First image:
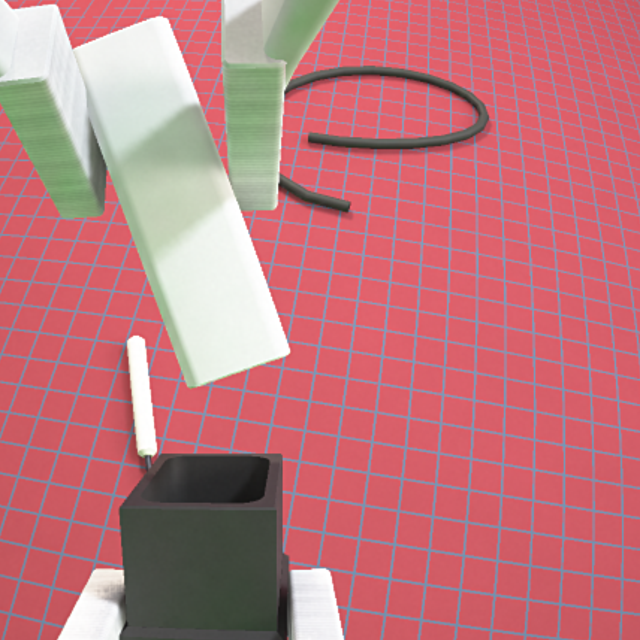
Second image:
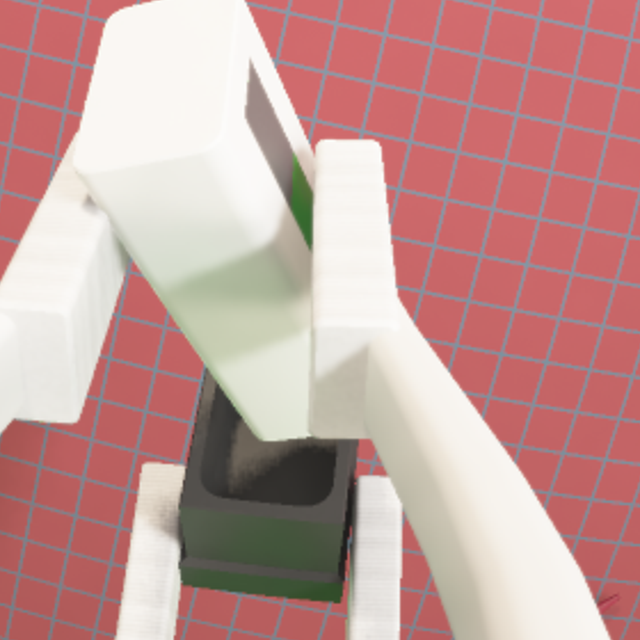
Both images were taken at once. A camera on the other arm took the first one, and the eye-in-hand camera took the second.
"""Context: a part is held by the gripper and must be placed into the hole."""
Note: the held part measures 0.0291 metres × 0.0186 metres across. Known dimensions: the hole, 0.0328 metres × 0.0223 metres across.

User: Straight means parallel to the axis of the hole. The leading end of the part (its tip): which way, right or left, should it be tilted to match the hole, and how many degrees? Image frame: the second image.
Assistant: Left, 18.4°
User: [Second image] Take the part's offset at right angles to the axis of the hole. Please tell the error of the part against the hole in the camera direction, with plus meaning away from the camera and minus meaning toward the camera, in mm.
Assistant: -0.9 mm
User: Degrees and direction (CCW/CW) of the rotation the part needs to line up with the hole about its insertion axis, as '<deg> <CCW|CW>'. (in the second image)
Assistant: 4.3 CW
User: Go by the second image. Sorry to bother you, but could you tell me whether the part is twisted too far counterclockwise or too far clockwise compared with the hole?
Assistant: Counterclockwise
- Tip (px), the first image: (239, 363)
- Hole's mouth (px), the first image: (210, 476)
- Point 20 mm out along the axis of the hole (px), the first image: (207, 374)
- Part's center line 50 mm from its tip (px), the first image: (149, 115)
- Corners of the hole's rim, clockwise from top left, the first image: (168, 455), (271, 456), (262, 503), (135, 502)
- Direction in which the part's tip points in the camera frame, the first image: [0.34, 0.92, 0.20]
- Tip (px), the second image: (315, 356)
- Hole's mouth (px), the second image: (275, 418)
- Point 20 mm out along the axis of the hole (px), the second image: (275, 358)
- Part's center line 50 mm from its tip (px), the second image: (198, 145)
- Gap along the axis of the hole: 22.2 mm
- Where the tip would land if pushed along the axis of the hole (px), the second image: (311, 423)
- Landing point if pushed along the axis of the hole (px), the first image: (242, 477)
